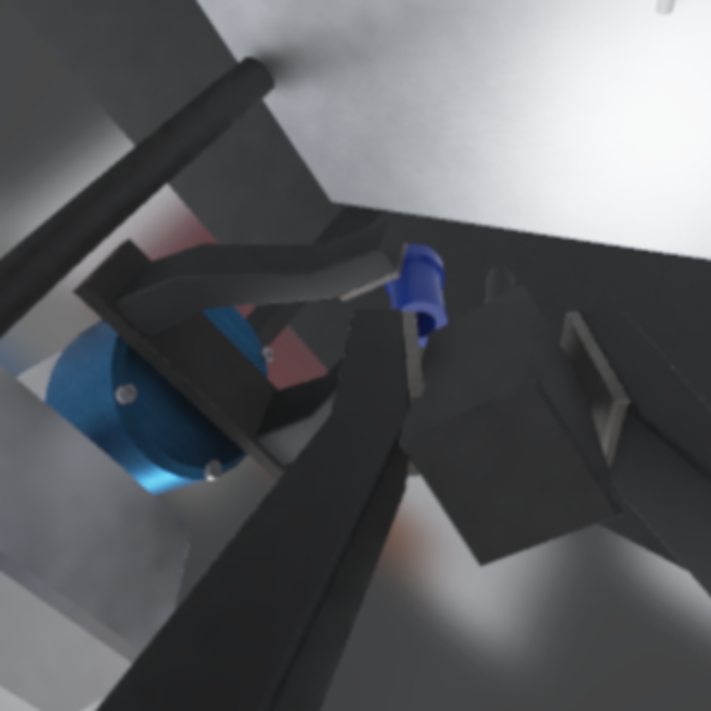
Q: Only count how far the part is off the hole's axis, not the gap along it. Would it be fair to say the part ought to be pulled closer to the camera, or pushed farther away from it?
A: pushed
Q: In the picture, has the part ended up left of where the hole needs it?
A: No
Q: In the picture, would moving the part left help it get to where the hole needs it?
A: Yes
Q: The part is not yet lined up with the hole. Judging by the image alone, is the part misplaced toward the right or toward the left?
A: Toward the right
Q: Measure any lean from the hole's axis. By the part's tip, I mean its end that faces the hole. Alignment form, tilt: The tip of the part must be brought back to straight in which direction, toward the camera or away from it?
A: The tip must be brought back 16° toward the camera.
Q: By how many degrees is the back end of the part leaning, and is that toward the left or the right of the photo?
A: 8°, toward the left.
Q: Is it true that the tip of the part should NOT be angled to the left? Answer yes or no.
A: no
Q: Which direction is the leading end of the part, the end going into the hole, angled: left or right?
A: right
